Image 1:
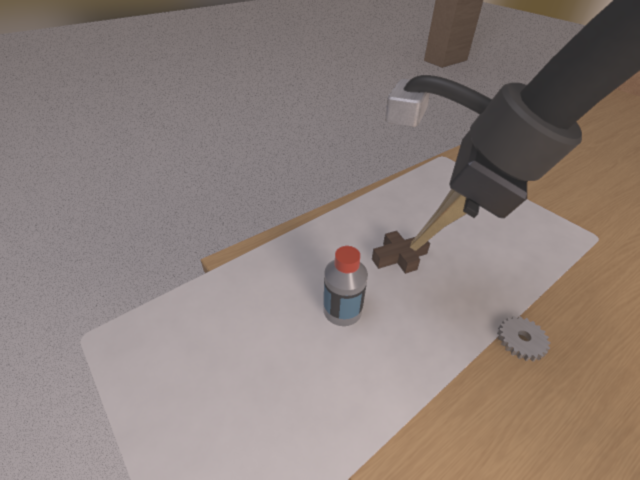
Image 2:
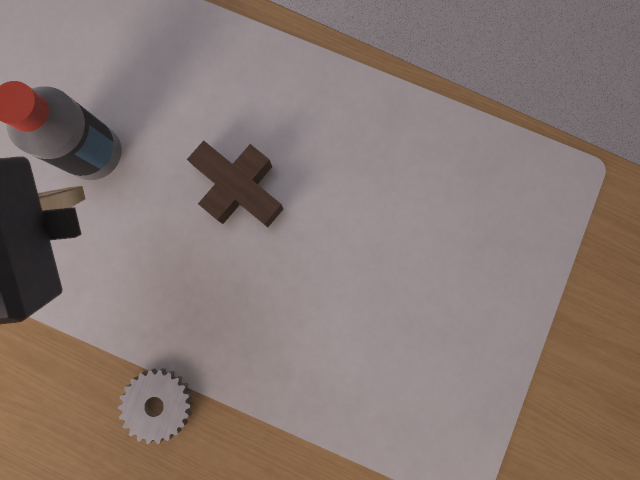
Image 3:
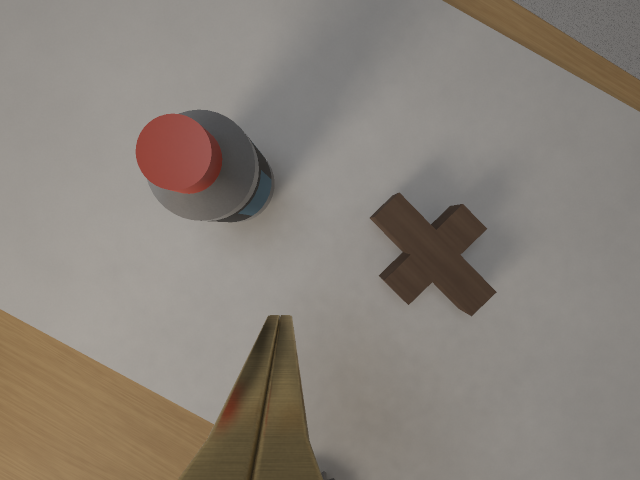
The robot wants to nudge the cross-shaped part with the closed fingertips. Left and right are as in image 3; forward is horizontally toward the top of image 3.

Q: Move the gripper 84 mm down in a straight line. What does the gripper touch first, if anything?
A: Nothing
